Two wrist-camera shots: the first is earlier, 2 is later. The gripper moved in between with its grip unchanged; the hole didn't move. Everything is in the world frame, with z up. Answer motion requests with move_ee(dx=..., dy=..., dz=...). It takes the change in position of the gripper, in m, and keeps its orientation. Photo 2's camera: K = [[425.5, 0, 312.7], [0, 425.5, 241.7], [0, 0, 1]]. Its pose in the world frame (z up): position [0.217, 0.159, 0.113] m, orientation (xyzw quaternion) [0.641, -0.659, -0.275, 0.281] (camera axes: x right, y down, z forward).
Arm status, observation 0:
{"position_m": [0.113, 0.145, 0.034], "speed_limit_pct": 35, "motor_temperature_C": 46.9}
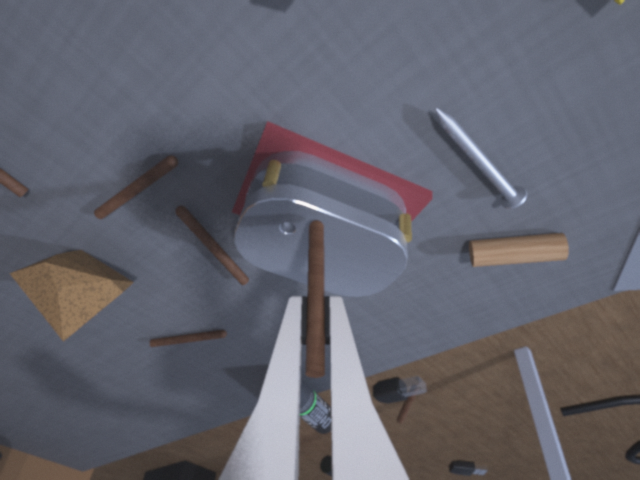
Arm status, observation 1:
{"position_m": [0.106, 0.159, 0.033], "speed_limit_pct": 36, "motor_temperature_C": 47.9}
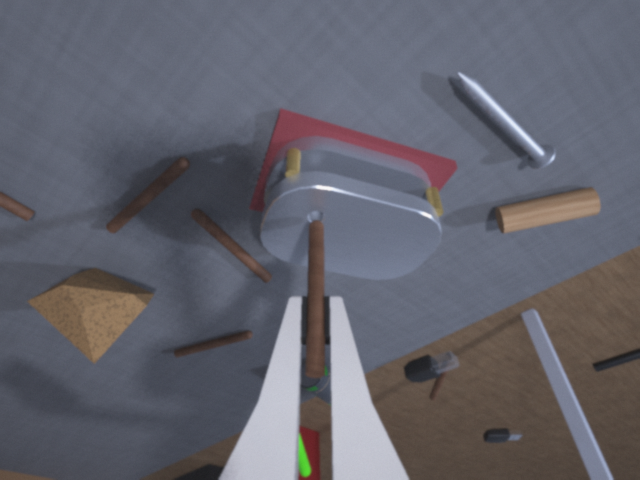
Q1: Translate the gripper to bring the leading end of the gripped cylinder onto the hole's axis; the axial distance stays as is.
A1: move_ee(dx=0.000, dy=0.000, dz=0.000)
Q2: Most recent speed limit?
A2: 36%
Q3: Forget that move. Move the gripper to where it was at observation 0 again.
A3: move_ee(dx=0.007, dy=-0.014, dz=0.001)
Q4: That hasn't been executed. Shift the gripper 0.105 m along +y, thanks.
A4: move_ee(dx=0.000, dy=0.105, dz=0.000)
